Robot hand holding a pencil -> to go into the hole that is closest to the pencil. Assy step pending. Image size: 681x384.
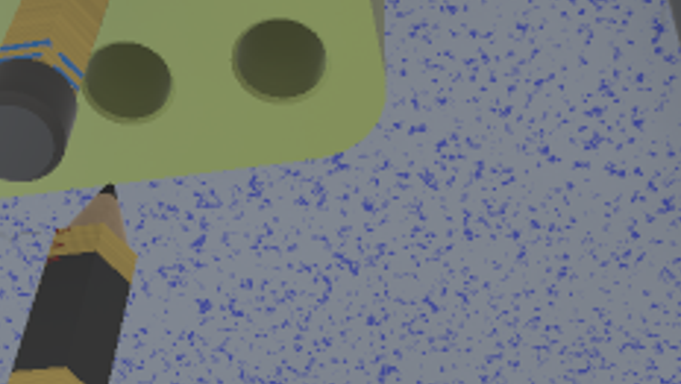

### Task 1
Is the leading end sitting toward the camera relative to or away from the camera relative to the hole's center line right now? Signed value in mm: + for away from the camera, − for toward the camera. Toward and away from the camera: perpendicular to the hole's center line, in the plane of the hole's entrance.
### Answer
-0.4

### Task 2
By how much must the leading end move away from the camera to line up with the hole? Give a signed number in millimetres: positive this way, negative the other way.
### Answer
+0.4

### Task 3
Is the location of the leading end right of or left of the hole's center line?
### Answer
Right

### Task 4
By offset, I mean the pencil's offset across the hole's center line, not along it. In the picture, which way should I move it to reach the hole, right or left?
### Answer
left
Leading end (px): (110, 187)
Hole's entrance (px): (127, 83)
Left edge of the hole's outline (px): (85, 71)
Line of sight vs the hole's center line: 31 degrees
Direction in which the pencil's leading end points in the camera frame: [0.17, -0.43, 0.89]
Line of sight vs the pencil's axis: 35 degrees

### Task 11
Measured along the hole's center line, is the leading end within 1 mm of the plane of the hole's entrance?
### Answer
No
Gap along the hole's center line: 24.5 mm
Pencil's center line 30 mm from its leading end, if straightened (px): (64, 356)
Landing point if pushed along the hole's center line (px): (138, 83)
